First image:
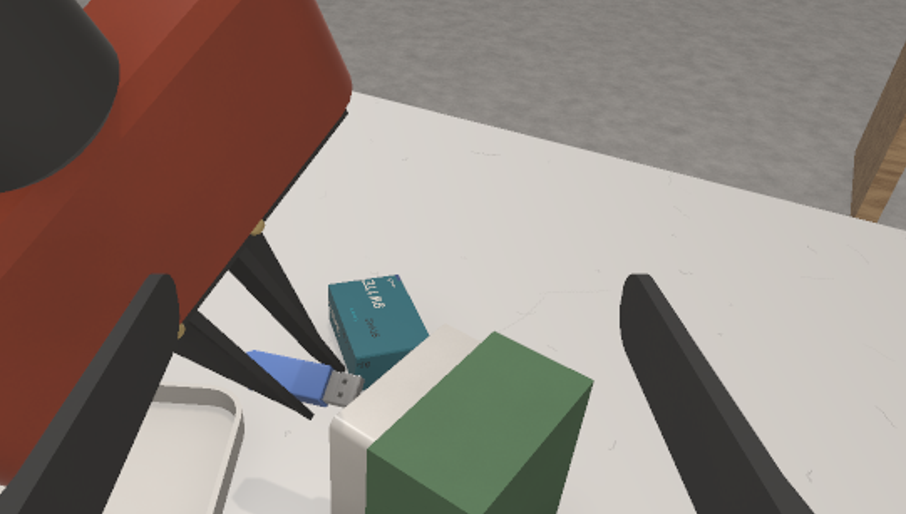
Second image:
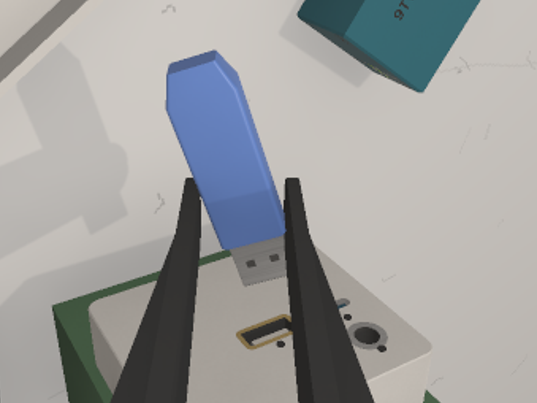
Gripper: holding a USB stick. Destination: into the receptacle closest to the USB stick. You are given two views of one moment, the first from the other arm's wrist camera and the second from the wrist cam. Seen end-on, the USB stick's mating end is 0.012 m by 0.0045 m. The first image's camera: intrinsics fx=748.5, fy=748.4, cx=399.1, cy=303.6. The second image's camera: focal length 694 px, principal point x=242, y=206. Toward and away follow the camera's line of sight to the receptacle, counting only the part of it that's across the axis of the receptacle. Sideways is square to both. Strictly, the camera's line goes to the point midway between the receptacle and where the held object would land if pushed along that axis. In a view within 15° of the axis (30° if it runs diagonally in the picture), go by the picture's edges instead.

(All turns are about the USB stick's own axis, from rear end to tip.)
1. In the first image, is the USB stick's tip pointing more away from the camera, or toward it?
Toward
